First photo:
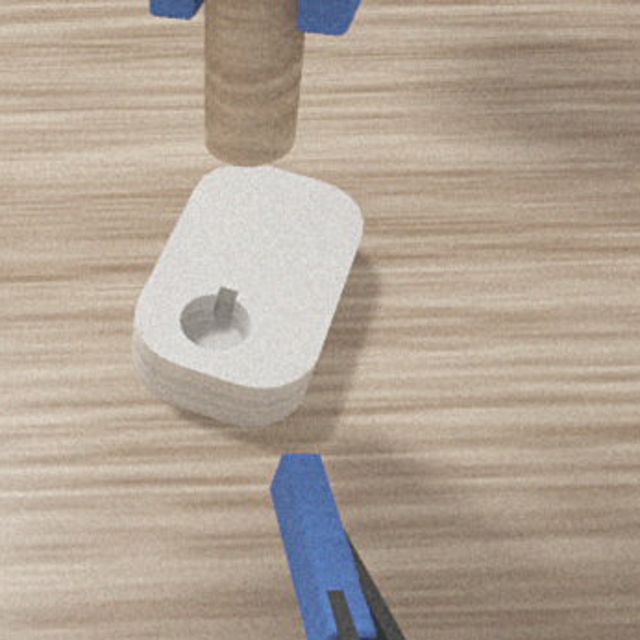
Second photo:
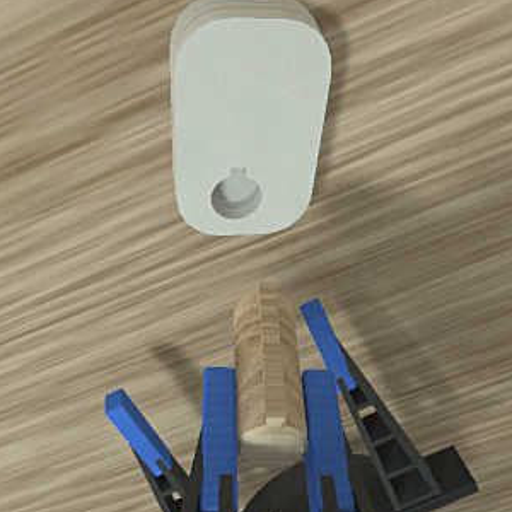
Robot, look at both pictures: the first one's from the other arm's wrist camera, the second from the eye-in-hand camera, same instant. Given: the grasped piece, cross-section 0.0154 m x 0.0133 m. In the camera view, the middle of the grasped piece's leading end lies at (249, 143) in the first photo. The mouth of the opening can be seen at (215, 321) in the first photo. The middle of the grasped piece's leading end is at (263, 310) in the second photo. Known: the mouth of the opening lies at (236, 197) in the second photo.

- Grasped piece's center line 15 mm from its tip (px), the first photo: (253, 47)
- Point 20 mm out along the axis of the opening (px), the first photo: (229, 247)
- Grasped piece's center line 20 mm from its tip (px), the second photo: (267, 376)
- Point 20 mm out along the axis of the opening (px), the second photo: (248, 247)
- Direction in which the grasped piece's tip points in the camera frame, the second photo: [-0.05, -0.73, 0.68]
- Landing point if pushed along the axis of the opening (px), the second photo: (236, 197)
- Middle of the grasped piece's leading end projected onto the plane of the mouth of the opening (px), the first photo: (215, 321)
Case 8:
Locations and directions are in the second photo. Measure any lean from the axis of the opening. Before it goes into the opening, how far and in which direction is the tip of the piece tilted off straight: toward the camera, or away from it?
5° away from the camera
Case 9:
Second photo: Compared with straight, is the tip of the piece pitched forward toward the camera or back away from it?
The tip is pitched back away from the camera.
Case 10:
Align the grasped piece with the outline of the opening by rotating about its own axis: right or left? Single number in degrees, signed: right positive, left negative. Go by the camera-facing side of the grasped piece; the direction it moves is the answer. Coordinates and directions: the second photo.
0
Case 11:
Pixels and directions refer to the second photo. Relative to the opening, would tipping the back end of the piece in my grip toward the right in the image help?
Yes
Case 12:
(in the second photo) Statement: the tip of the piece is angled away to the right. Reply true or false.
true
